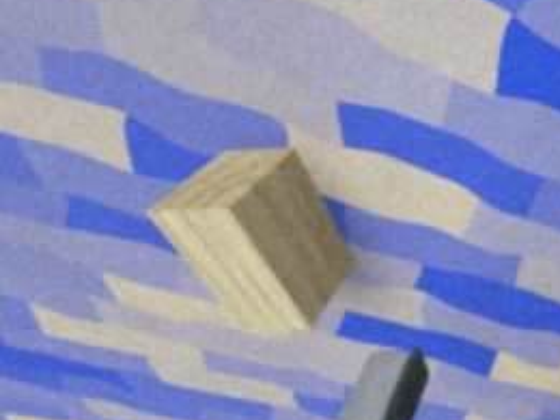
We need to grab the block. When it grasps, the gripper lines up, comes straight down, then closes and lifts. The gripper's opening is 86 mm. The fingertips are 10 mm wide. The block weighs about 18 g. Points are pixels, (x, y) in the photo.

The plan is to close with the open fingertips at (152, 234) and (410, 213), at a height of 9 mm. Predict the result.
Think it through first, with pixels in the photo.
Way in: clear.
The fingers overlap it by 21 mm from their tips.
Width at the pads: 22 mm
Once gripped, the pads press on it head-on.
Weight: about 18 g
Center of mass: (268, 241), 2 mm horizontally from the middle of where it's gripped
The pads can hold that.
Answer: It's held firmly, and lifts cleanly.
